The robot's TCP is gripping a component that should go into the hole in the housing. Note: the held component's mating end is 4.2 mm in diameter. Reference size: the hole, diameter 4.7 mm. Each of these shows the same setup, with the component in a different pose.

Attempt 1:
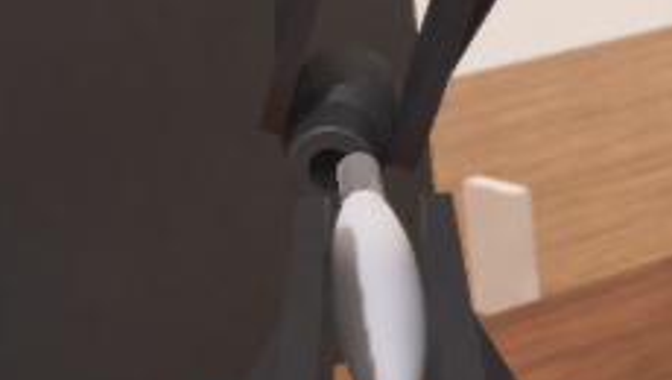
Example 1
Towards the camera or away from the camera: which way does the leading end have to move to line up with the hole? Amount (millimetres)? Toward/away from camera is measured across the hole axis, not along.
Away, 1.8 mm
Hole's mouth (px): x=331, y=169
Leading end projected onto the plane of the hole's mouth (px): x=359, y=158
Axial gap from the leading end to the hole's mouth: 3.2 mm

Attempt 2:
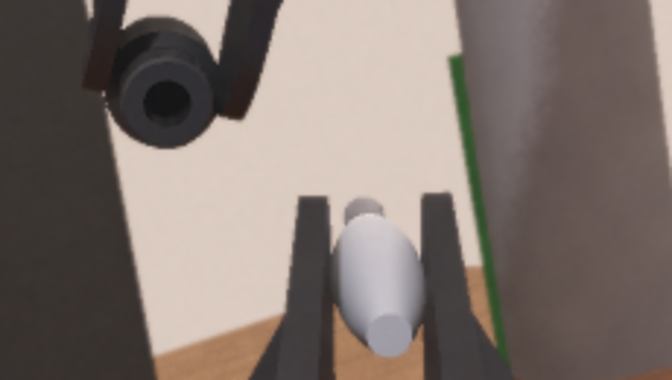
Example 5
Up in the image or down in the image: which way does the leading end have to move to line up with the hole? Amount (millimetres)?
Up, 11.7 mm
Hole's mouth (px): x=167, y=104
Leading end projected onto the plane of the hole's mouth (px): x=362, y=214
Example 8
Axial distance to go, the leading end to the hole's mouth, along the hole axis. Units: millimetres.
Unclear from nearly end-on: roughly 0 to 12 mm. A side view would help.
